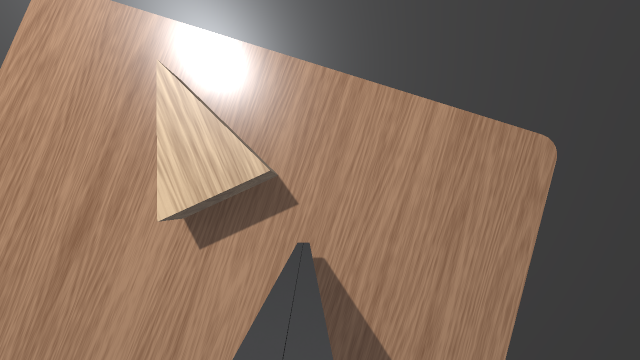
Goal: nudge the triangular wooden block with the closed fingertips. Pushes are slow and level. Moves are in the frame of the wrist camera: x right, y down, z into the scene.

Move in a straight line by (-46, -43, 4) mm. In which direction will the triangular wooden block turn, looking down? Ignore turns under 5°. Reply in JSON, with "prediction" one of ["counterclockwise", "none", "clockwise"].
{"prediction": "none"}

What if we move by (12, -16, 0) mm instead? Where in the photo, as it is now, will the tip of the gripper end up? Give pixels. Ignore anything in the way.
(326, 226)

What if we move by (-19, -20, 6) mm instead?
(271, 216)

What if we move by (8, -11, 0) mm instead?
(318, 234)

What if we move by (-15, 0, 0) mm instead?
(277, 255)
